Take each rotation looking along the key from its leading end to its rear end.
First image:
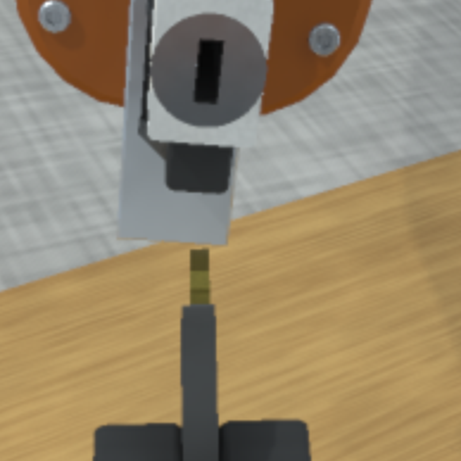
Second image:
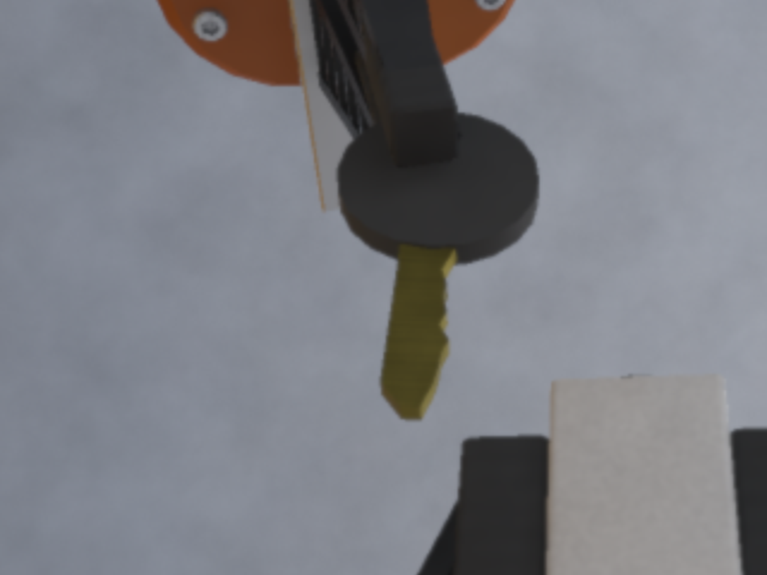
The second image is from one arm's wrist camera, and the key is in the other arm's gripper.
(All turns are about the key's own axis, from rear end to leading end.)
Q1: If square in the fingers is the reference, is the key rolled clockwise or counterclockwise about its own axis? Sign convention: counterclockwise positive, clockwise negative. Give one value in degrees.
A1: 0
